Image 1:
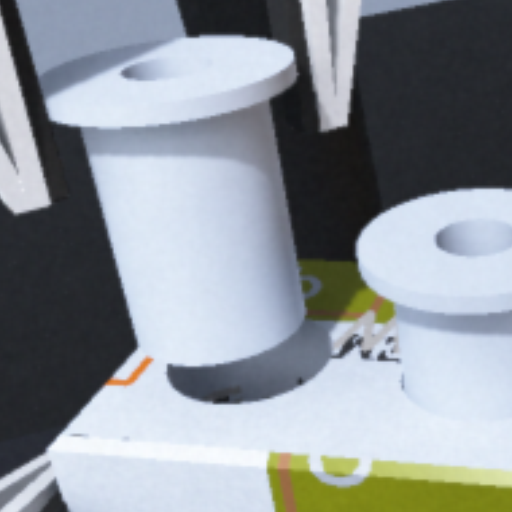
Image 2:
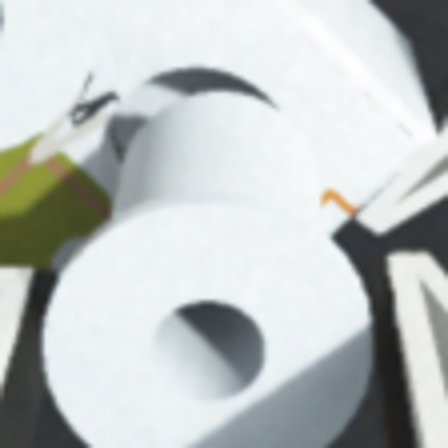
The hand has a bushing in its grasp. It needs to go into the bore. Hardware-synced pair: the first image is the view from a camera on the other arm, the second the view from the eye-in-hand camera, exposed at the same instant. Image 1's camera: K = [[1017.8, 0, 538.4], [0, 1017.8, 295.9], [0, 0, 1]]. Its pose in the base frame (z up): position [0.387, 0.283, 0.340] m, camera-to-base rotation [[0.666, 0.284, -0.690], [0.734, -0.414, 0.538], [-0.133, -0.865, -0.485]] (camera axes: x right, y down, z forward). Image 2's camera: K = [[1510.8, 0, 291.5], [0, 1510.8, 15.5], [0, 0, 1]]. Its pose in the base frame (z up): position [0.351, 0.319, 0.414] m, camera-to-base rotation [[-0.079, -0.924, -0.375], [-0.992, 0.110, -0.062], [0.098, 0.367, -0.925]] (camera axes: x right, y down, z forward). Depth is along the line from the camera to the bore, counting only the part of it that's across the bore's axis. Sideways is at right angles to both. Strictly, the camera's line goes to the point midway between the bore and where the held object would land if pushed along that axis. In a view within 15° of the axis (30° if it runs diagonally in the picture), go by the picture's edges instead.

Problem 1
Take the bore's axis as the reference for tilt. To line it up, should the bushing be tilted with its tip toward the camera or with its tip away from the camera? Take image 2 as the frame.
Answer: Tilt it 2° with its tip away from the camera.
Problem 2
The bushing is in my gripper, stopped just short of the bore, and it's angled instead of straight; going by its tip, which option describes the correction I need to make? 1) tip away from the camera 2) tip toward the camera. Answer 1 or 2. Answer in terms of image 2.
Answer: 1
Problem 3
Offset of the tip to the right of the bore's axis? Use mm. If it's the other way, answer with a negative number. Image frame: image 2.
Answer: 2.4
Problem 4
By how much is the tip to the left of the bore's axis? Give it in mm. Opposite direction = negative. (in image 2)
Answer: -2.4
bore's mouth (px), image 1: (251, 356)
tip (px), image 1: (223, 322)
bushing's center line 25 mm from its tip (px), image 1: (177, 114)
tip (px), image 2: (219, 183)
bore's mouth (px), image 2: (197, 158)
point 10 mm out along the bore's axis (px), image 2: (192, 200)
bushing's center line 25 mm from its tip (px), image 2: (210, 318)
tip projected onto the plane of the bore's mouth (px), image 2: (221, 160)
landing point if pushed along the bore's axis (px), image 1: (231, 362)
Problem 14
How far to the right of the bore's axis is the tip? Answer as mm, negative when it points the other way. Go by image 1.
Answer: -2.4
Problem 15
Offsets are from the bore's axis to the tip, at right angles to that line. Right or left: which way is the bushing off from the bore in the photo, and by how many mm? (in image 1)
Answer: Left, 2.4 mm
